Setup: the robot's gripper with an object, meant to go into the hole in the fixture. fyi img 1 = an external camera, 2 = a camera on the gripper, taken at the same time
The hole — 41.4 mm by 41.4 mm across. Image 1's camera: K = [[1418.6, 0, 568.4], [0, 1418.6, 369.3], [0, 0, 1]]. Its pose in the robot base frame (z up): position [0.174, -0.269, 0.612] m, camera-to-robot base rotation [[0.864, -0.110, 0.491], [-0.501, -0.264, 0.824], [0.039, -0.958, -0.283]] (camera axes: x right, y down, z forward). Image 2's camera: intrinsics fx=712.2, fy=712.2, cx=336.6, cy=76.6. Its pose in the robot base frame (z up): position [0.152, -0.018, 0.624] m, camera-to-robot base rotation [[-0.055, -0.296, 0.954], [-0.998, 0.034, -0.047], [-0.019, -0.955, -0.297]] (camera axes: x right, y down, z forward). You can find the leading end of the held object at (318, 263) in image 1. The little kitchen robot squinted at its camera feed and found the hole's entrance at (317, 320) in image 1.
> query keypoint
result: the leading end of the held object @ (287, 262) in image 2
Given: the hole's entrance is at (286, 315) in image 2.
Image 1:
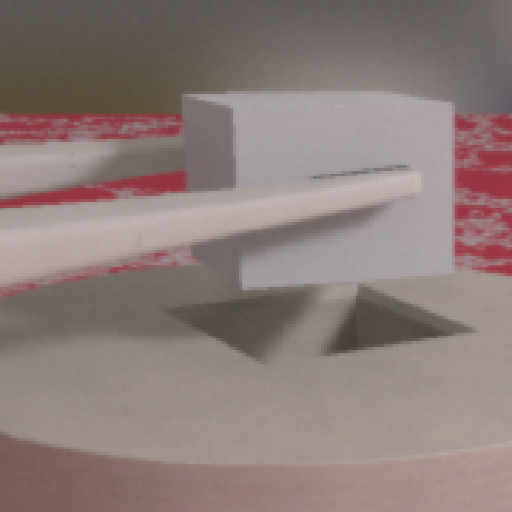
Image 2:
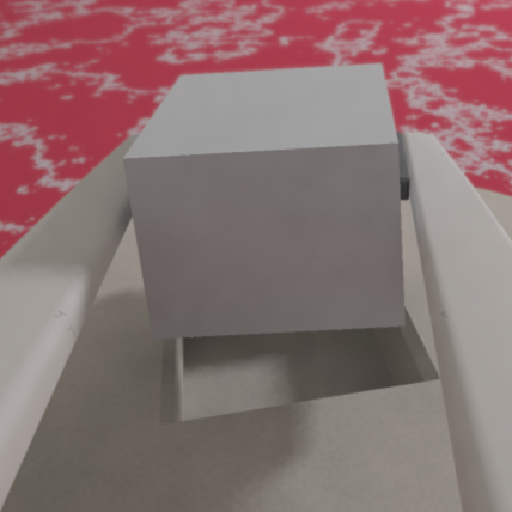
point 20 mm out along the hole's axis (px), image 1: (316, 218)
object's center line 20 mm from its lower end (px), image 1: (314, 159)
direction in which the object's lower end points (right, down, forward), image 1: [-0.01, 0.97, 0.25]
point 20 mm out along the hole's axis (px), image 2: (281, 221)
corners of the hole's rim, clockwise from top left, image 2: (176, 270), (366, 246), (425, 372), (172, 413)
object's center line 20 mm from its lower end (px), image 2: (277, 163)
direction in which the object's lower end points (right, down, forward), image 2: [0.06, 0.95, 0.30]
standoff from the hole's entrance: 11.4 mm
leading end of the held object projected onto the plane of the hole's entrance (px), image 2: (289, 315)
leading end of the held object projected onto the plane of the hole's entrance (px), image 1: (318, 320)
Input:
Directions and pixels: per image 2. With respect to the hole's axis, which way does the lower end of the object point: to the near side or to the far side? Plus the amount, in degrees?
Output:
0°
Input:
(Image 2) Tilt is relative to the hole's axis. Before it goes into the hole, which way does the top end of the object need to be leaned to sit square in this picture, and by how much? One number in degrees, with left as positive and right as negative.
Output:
-3°
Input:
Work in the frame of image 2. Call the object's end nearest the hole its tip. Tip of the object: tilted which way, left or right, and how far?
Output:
3° to the right
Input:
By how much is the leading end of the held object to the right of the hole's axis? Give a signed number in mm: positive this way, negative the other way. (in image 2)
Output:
0.6
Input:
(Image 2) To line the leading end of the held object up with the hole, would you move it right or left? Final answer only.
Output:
left
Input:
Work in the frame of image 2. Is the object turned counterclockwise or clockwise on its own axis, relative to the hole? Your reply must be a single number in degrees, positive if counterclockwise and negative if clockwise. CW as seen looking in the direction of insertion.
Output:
-12
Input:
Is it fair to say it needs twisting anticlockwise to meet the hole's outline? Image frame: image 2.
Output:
Yes
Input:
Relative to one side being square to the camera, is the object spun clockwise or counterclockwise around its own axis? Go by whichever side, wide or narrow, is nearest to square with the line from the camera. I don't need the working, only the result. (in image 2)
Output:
clockwise
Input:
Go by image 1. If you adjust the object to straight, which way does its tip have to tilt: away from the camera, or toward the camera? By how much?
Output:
Away from the camera, 2 degrees
